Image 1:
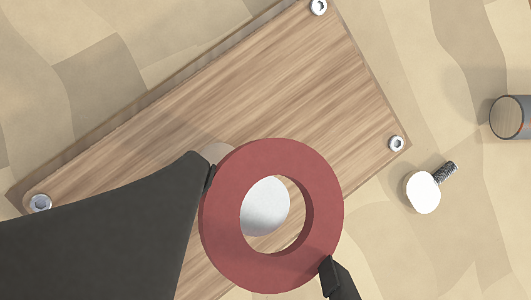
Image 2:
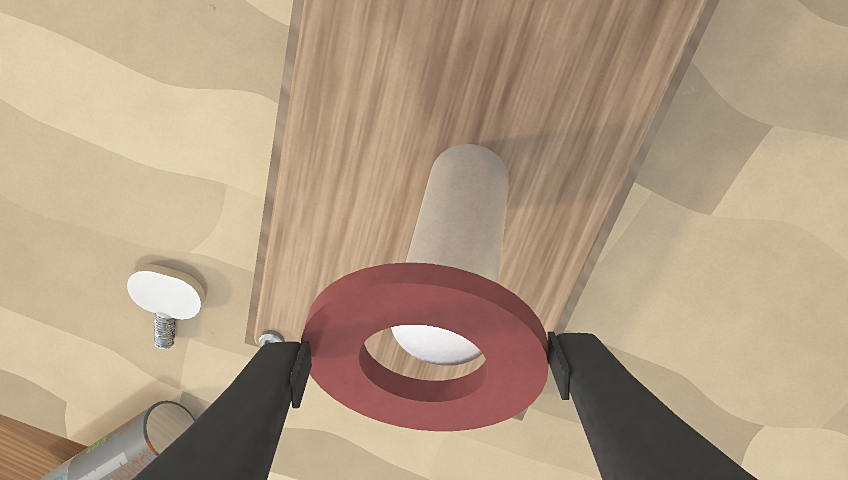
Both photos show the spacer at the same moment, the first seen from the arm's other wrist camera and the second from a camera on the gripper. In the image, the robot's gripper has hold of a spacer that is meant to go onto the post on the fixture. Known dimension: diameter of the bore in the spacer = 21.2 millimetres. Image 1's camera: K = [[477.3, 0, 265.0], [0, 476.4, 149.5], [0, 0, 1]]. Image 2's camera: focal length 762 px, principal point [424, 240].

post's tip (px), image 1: [259, 205]
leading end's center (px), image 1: [270, 213]
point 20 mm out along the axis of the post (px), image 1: [284, 230]
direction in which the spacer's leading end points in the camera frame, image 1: [-0.41, 0.00, 0.91]
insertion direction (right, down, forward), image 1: [-0.30, -0.18, 0.94]
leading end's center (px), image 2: [425, 343]
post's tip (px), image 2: [441, 326]
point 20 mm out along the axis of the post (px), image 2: [425, 413]
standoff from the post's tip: 4.2 mm
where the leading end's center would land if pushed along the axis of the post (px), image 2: [429, 327]
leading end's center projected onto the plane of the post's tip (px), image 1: [266, 208]

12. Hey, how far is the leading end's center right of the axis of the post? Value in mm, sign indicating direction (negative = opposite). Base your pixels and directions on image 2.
-2.1

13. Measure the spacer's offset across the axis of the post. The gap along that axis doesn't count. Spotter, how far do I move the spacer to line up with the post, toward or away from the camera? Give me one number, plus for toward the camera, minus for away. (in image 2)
+0.8 mm

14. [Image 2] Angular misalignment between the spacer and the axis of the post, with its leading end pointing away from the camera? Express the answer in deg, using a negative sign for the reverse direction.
-11.4

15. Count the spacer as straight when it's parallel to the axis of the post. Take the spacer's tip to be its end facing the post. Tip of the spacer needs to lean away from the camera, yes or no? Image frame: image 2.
Yes
